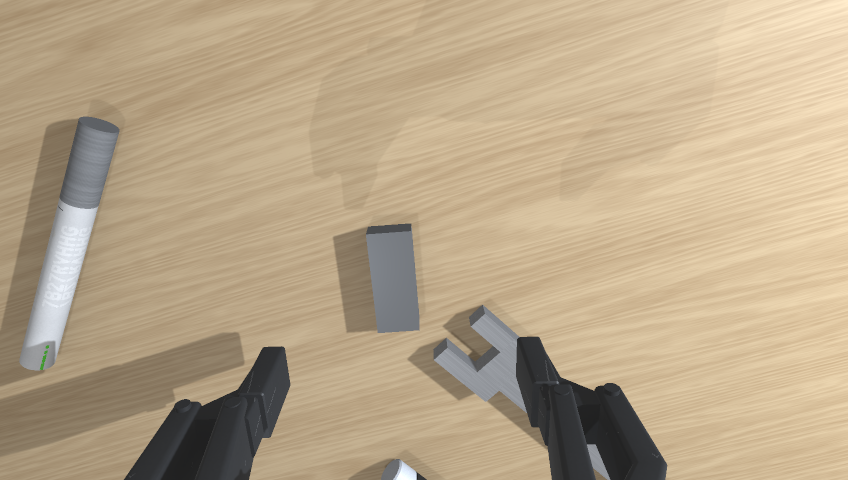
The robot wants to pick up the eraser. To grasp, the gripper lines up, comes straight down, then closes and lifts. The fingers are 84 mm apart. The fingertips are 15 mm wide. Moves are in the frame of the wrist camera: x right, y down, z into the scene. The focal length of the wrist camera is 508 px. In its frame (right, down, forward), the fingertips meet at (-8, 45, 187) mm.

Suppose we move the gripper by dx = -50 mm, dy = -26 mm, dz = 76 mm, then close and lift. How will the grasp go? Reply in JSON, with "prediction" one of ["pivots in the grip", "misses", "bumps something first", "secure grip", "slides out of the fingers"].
{"prediction": "bumps something first"}

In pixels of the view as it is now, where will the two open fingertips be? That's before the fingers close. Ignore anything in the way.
(231, 279) and (393, 273)

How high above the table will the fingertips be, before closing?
6 mm

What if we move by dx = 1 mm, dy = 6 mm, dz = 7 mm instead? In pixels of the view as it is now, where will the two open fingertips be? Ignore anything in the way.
(294, 377) and (514, 368)

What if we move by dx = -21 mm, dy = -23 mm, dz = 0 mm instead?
(230, 303) and (458, 294)

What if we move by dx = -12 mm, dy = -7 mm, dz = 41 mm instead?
(285, 328) and (472, 321)

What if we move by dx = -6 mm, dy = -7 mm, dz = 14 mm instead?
(282, 340) and (494, 332)

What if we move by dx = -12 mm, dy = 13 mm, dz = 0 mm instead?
(255, 401) and (483, 392)

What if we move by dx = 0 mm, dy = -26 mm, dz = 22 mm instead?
(301, 290) and (505, 282)

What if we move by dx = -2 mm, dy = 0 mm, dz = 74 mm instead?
(322, 330) and (485, 324)

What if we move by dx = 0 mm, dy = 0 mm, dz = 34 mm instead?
(309, 346) and (501, 339)
